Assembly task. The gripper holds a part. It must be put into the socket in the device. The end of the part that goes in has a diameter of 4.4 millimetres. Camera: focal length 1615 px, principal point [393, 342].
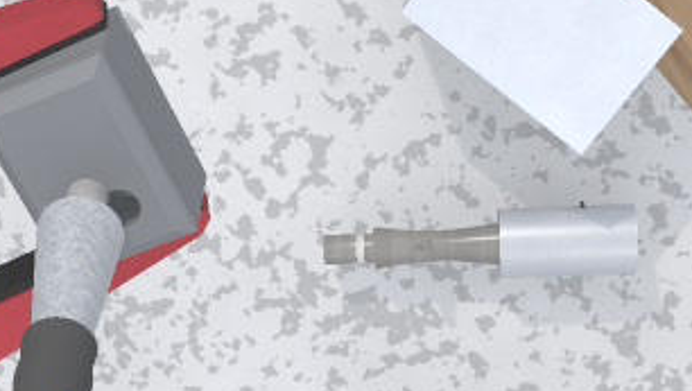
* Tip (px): [87, 194]
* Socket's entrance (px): [120, 208]
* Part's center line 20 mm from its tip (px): [67, 302]
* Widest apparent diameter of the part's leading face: 40 px
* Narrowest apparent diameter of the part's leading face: 33 px
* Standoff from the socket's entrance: 0.4 mm
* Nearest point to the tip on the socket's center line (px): [119, 210]
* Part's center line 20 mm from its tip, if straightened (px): [59, 286]
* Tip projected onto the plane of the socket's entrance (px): [88, 193]
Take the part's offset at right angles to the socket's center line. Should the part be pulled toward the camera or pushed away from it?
pushed
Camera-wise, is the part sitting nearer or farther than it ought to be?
nearer
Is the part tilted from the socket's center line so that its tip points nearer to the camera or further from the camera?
Nearer
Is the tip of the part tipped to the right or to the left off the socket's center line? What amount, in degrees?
3° left
